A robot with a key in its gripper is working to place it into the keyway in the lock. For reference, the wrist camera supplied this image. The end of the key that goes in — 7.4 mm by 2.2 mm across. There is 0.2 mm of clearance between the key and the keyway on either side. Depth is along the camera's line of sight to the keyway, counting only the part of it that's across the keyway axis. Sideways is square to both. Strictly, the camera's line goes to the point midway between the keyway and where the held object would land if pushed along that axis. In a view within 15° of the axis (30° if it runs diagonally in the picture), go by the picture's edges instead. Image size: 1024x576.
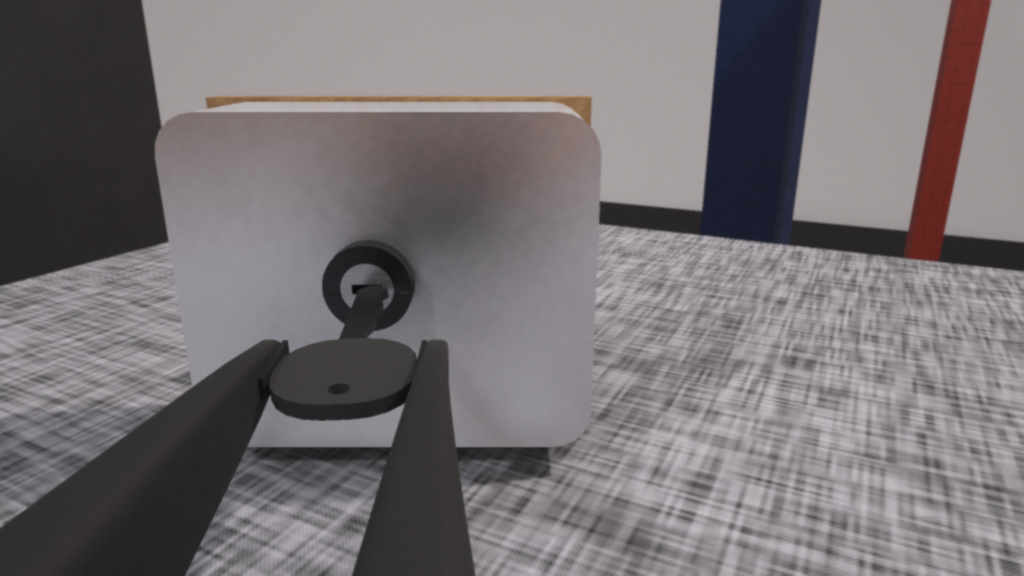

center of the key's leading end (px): (375, 289)
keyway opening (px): (367, 289)
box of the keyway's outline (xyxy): [351, 284, 382, 294]
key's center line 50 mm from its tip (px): (342, 386)
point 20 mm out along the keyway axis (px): (349, 317)
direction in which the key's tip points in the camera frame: [-0.06, -0.36, 0.93]
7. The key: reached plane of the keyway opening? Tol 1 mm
yes
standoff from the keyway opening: 0.7 mm
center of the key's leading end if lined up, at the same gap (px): (366, 290)
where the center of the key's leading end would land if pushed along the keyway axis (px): (375, 288)
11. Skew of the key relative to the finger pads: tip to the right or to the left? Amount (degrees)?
left, 4°
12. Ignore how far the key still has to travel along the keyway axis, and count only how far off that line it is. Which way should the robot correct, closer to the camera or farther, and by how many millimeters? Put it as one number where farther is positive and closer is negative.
+1.3 mm
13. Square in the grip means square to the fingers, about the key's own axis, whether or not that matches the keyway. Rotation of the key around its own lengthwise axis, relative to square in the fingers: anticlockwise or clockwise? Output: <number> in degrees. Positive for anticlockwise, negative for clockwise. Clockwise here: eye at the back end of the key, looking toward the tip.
0
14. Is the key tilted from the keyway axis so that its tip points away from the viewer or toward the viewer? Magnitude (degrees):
0°
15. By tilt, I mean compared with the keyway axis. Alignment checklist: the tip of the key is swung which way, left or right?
left
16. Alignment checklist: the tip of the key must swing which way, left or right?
right
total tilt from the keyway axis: 4°
